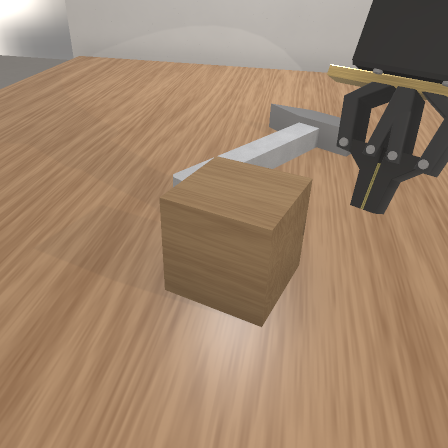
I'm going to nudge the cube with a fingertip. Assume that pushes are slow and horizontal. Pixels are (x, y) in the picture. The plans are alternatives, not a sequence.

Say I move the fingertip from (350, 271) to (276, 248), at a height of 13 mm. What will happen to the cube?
It slides, and turns counterclockwise by about 35° (seen from above).

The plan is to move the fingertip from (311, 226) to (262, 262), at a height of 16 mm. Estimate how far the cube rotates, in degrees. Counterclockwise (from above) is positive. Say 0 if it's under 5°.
-31

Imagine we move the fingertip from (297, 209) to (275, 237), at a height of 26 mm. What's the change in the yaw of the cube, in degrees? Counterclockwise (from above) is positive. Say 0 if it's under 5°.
-22

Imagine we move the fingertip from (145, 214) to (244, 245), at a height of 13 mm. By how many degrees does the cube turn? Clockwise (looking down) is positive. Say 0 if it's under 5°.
63

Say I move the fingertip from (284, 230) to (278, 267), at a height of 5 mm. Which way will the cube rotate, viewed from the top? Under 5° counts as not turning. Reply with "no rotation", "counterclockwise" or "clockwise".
clockwise
